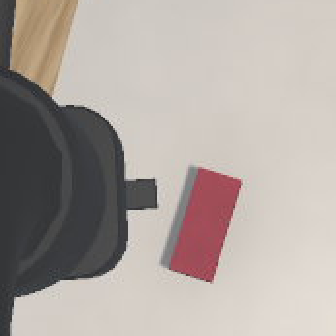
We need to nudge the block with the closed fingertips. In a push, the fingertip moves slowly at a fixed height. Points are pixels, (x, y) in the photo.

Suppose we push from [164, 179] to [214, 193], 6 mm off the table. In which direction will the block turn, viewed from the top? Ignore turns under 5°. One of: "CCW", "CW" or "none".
CW
